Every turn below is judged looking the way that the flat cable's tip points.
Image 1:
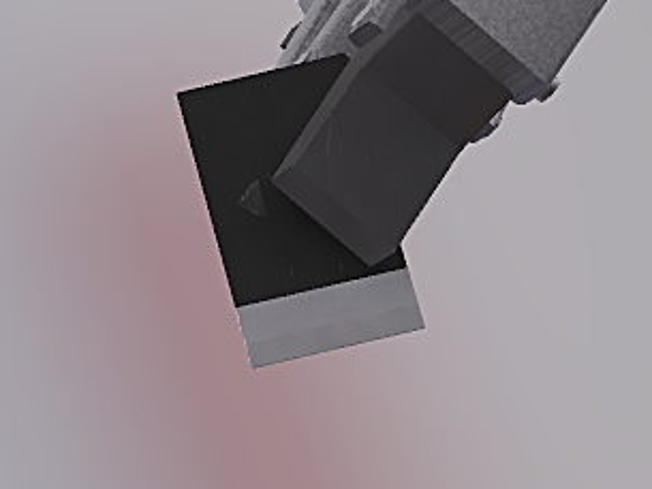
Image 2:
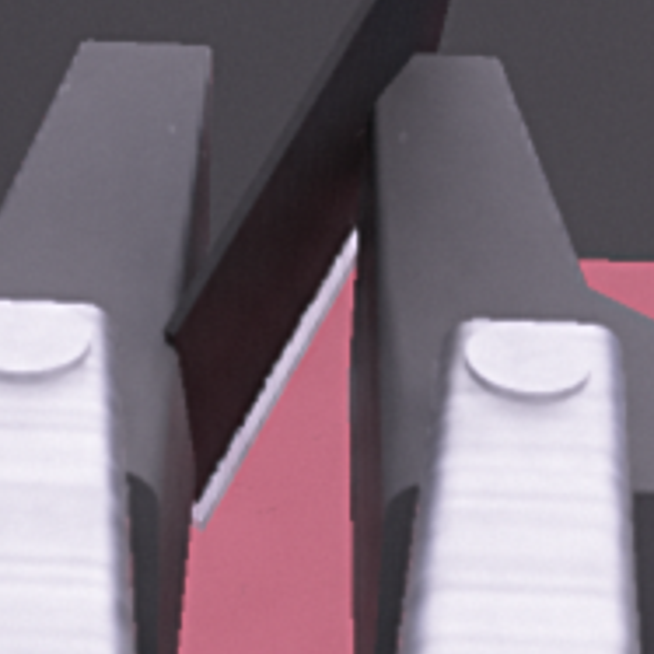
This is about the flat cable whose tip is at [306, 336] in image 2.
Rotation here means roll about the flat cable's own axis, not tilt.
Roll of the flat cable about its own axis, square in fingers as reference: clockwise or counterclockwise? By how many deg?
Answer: Clockwise, 27°
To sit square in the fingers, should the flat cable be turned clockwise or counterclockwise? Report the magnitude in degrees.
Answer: Counterclockwise, 27°
